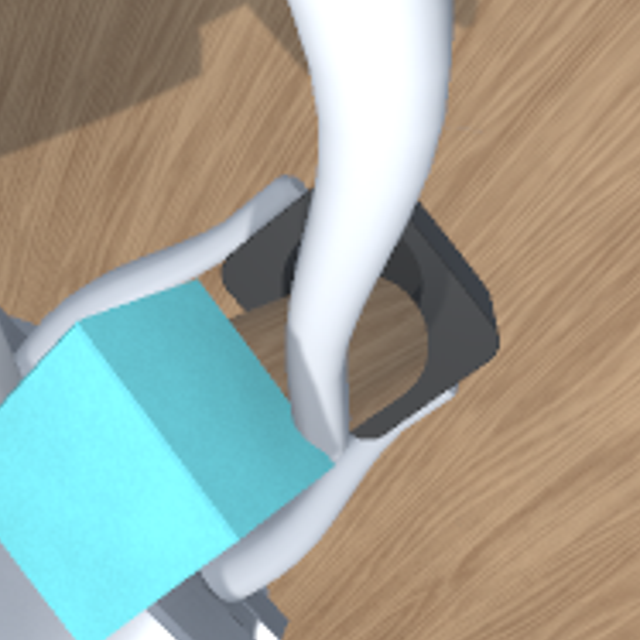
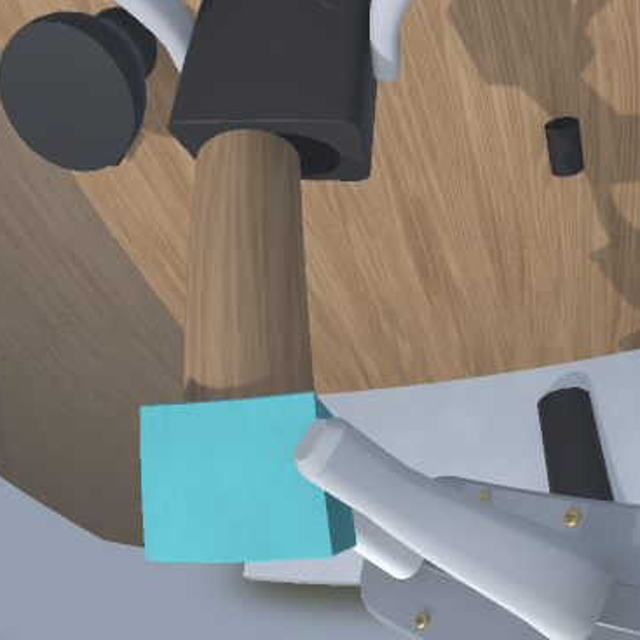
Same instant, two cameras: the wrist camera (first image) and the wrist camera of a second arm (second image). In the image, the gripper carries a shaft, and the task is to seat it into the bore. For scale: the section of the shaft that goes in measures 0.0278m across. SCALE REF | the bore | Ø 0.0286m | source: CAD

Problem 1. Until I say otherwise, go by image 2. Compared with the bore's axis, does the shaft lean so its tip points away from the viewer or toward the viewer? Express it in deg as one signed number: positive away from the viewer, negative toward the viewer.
17

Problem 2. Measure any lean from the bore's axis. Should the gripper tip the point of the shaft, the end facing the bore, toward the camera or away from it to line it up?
Toward the camera

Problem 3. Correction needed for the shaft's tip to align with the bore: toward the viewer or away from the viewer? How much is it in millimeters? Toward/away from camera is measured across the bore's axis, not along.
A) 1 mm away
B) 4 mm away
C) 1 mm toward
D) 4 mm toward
A

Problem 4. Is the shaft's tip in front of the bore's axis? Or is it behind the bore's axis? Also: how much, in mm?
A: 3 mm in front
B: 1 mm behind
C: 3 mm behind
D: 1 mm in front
D

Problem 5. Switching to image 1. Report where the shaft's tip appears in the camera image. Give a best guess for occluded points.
[363, 340]

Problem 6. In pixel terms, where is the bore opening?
[351, 286]

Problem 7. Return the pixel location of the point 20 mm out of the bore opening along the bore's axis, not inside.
[342, 302]

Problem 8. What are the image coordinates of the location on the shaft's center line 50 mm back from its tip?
[242, 403]

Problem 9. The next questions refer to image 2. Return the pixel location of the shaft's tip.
[248, 164]

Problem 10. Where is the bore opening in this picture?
[289, 156]

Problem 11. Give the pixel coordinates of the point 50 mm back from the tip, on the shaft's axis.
[247, 347]

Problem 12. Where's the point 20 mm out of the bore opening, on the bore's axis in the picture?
[281, 227]

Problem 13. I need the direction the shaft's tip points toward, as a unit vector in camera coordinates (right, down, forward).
[-0.15, -0.84, 0.52]

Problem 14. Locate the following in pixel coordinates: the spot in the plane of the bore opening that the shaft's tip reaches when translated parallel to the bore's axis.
[250, 149]

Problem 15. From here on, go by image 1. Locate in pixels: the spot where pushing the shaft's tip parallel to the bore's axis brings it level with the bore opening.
[364, 335]
